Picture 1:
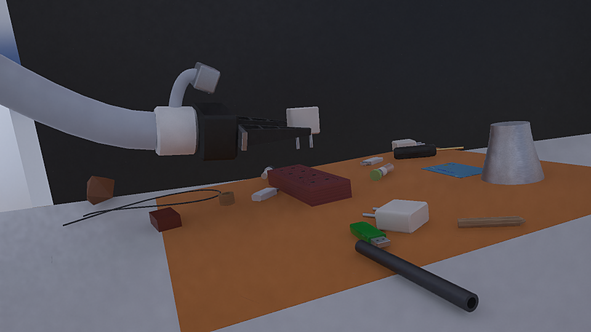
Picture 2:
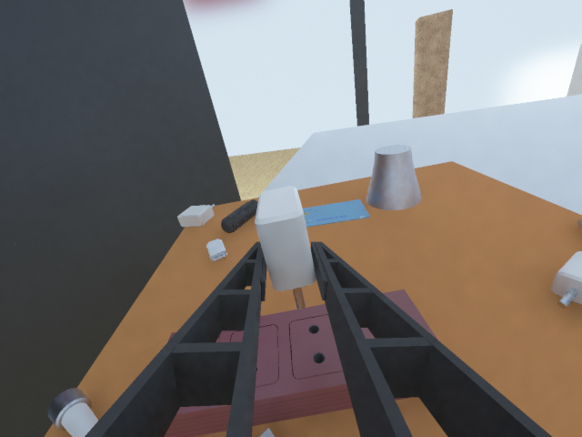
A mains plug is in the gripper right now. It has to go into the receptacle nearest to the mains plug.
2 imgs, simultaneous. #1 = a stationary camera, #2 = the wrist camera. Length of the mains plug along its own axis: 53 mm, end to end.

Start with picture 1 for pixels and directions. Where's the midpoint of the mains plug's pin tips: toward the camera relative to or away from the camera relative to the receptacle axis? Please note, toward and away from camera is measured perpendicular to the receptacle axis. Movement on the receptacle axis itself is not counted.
away
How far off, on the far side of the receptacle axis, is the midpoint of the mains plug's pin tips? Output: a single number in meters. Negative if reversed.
0.004
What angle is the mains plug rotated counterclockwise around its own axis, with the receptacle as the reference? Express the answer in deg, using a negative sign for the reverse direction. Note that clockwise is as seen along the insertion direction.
0
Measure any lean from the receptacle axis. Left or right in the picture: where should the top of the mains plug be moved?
Left
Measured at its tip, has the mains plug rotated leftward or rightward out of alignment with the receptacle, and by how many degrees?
Leftward, 3°
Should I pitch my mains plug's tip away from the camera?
Yes.
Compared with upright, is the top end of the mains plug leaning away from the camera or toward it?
away
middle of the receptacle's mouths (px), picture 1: (307, 176)
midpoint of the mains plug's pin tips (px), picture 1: (304, 148)
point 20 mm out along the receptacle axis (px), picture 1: (305, 161)
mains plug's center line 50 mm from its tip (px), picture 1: (302, 110)
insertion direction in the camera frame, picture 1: [0.12, 0.98, 0.17]
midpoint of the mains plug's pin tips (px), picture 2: (299, 294)
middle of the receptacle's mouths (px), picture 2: (316, 342)
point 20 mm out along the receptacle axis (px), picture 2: (311, 318)
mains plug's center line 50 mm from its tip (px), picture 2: (279, 206)
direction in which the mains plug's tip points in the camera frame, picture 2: [0.19, 0.90, 0.39]
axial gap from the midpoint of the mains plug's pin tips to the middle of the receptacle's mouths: 0.037 m
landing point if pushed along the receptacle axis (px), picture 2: (309, 340)
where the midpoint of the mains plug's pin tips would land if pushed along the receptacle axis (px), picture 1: (308, 175)
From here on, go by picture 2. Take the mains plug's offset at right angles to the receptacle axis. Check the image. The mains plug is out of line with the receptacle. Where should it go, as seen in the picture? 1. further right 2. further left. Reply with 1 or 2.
1
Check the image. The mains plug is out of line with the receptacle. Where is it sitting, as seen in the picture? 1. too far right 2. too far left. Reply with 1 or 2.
2
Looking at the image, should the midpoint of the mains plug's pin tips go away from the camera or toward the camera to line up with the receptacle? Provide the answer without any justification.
toward
